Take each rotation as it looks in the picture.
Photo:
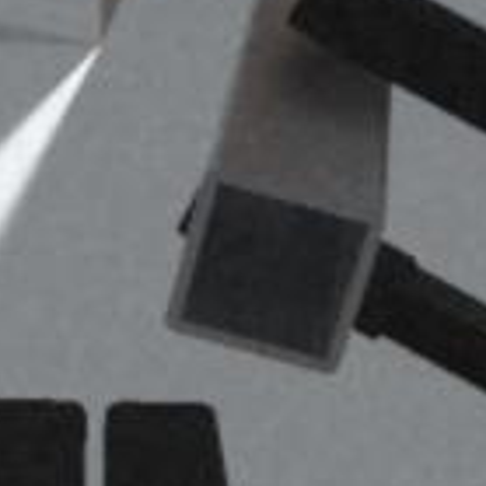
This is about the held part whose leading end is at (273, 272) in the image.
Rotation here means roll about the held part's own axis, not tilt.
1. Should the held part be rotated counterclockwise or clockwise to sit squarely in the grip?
clockwise
